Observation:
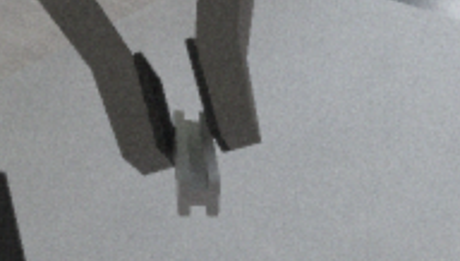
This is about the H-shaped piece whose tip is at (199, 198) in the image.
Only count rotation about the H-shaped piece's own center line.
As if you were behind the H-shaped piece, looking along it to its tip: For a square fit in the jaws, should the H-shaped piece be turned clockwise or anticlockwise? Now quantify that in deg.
20 deg clockwise
